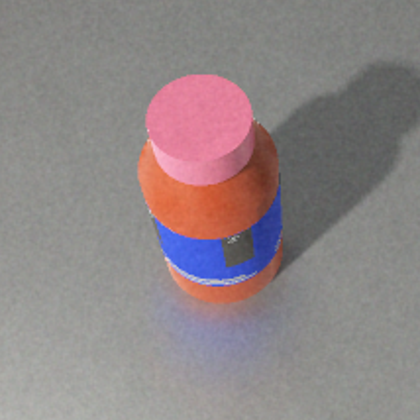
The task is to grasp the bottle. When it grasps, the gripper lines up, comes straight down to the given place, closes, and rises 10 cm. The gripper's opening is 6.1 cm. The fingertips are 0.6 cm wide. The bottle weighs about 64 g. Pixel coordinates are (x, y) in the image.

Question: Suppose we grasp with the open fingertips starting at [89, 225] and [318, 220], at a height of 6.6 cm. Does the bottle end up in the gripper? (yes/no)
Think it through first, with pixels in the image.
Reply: Way in: clear.
Between the pads: nothing. They close 0.6 cm to the side of it.
Answer: no
